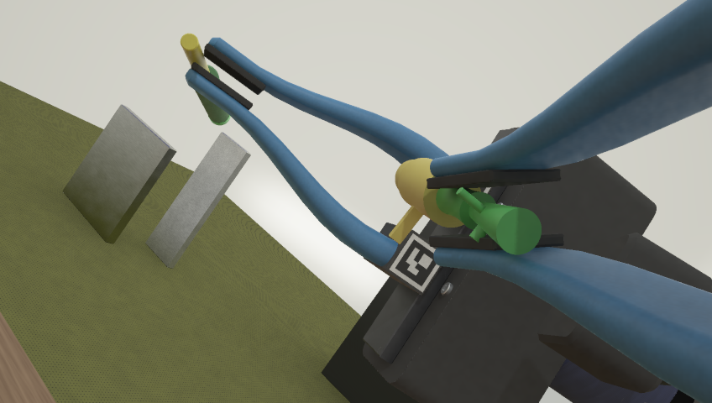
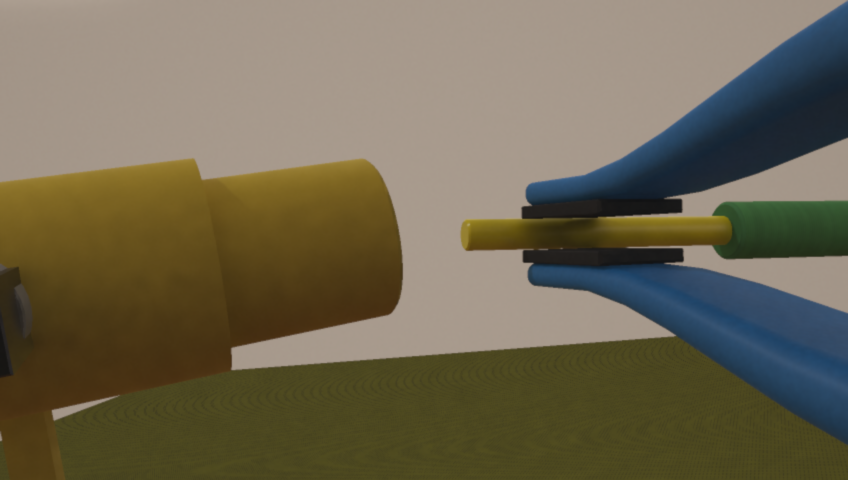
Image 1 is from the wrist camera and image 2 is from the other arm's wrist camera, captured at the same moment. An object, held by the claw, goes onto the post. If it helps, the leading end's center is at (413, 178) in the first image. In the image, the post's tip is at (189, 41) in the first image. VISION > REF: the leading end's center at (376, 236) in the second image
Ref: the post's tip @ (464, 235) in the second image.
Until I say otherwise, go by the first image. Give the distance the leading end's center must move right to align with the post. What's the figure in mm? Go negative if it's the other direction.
-63.8
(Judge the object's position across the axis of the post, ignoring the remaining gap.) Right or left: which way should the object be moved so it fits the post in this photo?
left
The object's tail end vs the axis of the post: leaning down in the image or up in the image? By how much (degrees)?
Down, 10°
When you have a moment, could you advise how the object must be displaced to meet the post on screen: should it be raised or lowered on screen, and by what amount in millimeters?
Raised, 43.7 mm
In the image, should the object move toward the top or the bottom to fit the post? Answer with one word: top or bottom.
top
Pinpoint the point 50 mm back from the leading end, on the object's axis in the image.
(471, 207)
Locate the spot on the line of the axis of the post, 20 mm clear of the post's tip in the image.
(181, 22)
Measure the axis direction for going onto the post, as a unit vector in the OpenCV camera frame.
[-0.14, 0.03, 0.99]
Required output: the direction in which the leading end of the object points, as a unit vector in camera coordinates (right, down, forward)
[-0.14, -0.15, 0.98]
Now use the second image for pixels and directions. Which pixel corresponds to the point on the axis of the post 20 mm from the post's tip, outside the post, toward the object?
(350, 237)
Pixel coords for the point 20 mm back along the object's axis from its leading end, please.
(46, 293)
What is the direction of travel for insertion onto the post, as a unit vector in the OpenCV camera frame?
[0.97, -0.02, 0.24]
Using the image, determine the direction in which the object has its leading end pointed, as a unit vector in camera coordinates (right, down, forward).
[0.93, -0.16, 0.34]
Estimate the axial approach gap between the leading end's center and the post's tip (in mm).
29.8 mm
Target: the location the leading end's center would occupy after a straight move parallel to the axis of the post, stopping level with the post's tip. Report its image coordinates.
(764, 229)
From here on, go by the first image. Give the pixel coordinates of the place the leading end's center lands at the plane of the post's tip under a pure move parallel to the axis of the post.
(391, 184)
